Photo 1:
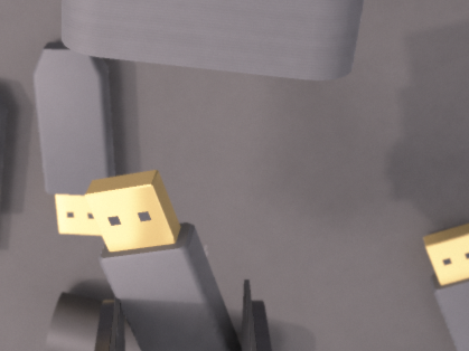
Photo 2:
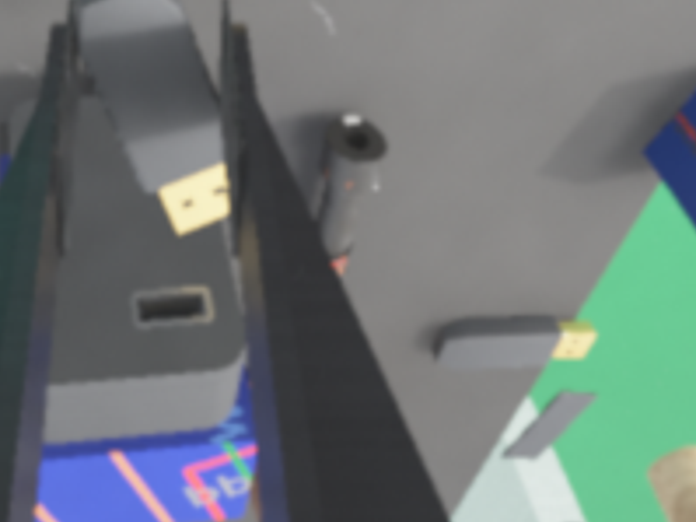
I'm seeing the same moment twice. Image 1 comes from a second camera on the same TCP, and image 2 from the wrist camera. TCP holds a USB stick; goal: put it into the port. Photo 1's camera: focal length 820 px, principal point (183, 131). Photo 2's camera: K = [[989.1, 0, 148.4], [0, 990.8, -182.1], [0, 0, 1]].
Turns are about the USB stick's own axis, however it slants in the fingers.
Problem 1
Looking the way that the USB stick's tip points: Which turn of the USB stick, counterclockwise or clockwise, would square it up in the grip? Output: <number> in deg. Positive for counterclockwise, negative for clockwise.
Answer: -11.8
